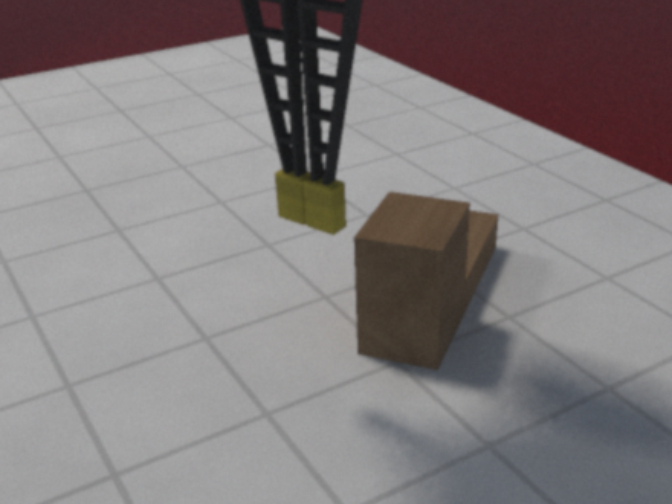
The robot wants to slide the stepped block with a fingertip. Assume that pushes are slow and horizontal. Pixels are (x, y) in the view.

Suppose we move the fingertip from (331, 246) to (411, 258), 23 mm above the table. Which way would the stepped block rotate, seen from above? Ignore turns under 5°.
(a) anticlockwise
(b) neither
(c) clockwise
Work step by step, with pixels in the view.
In the view, it goes mostly right.
The center of mass is at (425, 270). Projected to the push's height, it's at (425, 261).
The push's line passes through the center of mass.
Pushing right, through the center of mass, slides it with almost no turn.
Answer: b
